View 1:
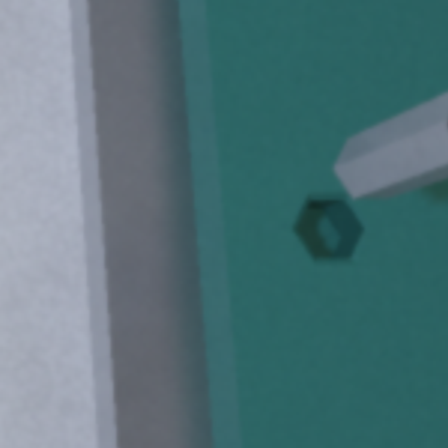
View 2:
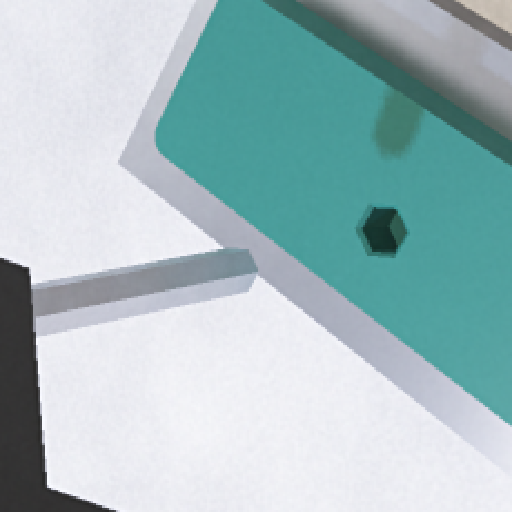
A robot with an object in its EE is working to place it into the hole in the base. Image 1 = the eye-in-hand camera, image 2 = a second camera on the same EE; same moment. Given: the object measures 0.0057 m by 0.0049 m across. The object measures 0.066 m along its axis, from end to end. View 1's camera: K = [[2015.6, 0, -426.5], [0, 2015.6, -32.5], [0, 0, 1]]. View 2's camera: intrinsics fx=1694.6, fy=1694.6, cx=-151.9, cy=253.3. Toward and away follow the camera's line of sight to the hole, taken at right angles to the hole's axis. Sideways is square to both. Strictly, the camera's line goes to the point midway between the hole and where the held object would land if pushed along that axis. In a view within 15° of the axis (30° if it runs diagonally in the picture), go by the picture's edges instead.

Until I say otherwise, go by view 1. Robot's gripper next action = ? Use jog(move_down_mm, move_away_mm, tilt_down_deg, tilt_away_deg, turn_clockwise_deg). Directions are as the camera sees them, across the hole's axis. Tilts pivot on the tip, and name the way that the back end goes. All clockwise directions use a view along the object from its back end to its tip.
jog(3.6, 4.2, -1, 3, 0)
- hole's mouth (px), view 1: [332, 228]
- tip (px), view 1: [366, 168]
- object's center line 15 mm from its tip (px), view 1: [432, 142]
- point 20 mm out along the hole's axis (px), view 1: [417, 196]
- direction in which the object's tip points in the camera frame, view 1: [0.06, 0.23, 0.97]
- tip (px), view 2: [240, 269]
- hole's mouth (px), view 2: [382, 230]
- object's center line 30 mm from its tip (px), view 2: [69, 303]
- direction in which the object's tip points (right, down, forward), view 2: [0.75, -0.11, 0.66]
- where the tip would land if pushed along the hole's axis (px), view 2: [351, 256]
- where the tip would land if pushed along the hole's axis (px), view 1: [274, 208]
